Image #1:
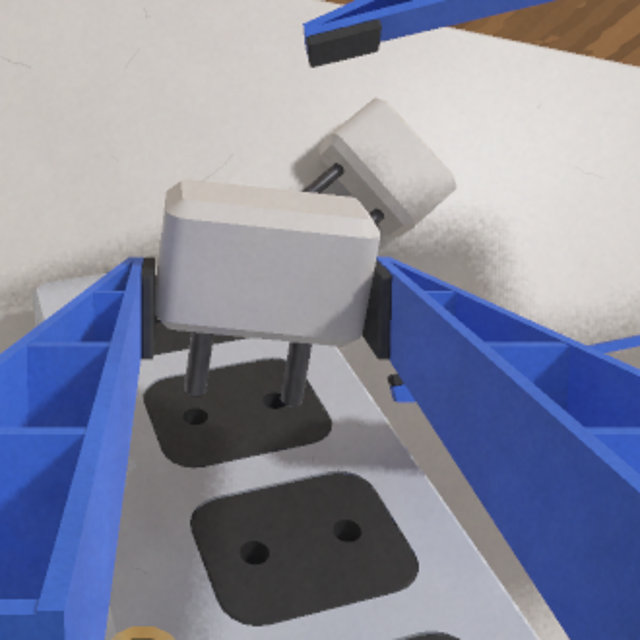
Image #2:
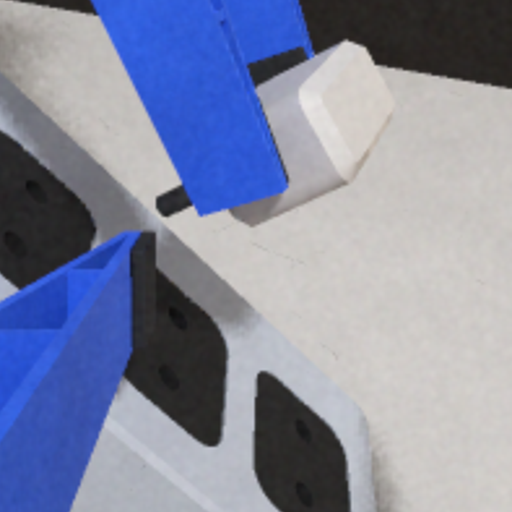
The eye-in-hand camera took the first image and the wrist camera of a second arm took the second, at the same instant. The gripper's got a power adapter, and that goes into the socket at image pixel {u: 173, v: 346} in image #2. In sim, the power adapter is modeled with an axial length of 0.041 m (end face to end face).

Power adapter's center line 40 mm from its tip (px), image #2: (355, 102)
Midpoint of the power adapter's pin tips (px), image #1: (243, 397)

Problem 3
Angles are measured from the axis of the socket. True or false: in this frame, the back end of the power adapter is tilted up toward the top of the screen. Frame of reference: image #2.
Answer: False

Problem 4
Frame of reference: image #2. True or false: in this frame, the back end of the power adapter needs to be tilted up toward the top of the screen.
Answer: True

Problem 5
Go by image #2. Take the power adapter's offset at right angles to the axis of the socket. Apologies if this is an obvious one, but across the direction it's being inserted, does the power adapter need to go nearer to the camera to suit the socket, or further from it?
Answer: further

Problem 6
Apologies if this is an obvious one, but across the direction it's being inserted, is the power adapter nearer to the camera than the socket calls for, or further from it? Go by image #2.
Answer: nearer

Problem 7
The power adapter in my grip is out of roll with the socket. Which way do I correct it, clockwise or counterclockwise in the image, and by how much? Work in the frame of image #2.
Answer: Counterclockwise, by 16°.

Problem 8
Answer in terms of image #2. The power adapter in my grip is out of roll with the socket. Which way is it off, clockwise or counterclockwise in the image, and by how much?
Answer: Clockwise, by 16°.
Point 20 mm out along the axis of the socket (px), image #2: (247, 292)
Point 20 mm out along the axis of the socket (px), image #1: (236, 336)
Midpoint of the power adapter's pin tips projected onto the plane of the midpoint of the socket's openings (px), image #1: (241, 486)
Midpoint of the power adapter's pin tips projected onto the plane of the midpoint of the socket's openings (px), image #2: (95, 255)

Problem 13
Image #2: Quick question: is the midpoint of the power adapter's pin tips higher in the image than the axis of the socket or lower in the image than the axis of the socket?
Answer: Higher

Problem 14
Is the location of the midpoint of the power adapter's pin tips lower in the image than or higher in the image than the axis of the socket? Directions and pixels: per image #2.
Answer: Higher
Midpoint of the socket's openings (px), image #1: (235, 408)

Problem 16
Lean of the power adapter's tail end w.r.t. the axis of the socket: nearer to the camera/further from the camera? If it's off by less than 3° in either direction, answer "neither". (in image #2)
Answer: Nearer

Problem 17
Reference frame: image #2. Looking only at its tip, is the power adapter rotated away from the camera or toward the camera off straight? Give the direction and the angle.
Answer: Away from the camera, 6°
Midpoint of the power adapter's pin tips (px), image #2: (180, 188)

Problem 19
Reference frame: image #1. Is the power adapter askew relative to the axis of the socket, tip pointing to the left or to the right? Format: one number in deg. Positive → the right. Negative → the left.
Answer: -7

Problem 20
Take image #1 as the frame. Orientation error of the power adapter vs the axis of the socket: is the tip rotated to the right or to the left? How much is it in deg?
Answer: Left, 7°
